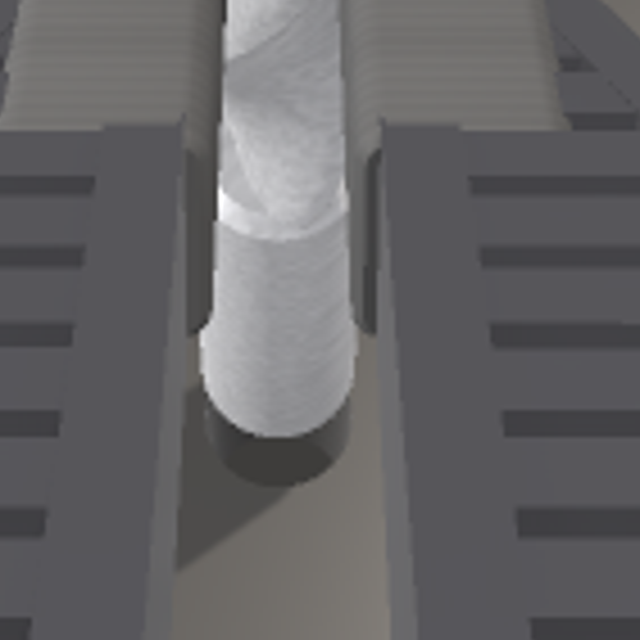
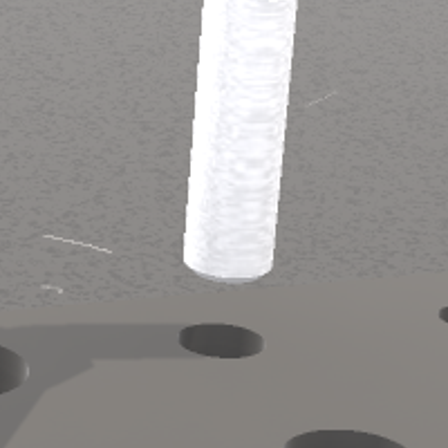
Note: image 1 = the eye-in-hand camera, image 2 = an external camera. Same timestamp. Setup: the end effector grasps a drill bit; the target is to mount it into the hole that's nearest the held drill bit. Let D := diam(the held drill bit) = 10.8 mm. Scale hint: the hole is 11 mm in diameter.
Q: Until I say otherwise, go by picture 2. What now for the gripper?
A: It's lined up and straight, so slide it straight in.
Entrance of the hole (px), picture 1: [279, 414]
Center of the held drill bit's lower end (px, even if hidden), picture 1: [278, 369]
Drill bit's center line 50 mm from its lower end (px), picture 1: [278, 38]
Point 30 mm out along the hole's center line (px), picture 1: [279, 254]
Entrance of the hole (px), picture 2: [221, 340]
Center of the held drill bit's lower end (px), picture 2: [227, 270]
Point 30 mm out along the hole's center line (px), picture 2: [241, 107]
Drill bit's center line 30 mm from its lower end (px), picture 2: [247, 31]
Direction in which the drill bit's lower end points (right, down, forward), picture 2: [-0.11, 0.91, 0.39]
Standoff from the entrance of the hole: 0.93 cm
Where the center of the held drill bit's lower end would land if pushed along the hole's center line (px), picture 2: [221, 340]
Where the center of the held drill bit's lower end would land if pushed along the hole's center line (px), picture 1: [278, 413]
